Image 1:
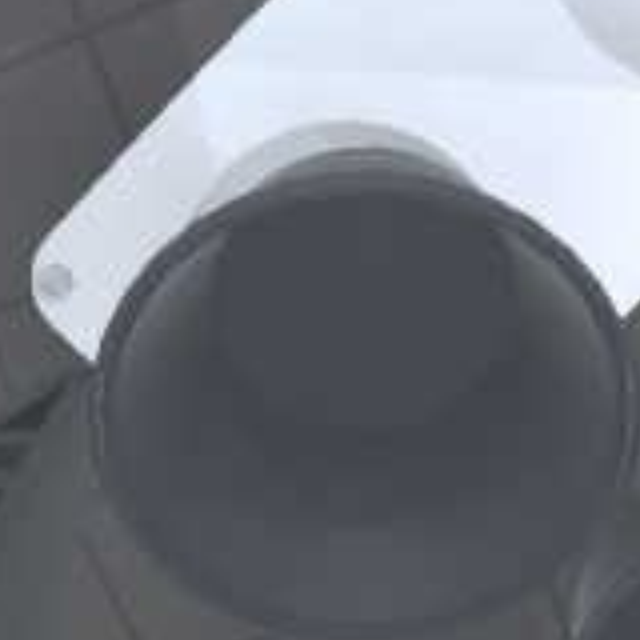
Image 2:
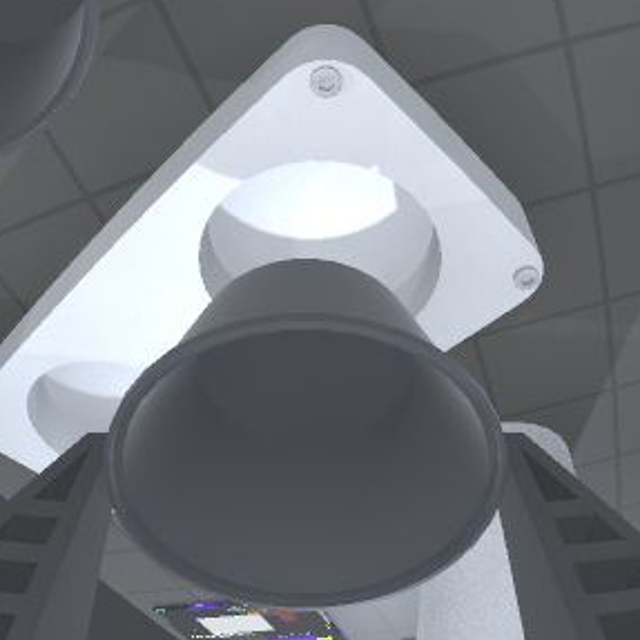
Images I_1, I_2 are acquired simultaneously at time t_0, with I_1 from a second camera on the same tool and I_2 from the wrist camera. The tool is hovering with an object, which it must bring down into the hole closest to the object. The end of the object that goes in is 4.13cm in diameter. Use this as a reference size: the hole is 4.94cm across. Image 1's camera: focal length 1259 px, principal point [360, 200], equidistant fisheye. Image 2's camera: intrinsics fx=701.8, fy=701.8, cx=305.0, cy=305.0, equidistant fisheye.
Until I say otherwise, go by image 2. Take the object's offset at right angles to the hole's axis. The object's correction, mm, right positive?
2.3 mm
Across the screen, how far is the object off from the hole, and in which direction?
2.3 mm to the left
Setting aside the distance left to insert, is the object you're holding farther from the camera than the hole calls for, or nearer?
Farther
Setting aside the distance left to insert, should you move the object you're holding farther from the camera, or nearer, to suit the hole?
Nearer
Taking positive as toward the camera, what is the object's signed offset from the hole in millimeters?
-4.2 mm
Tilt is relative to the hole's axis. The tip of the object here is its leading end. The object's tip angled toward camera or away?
away
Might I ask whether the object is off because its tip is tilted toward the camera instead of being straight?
No
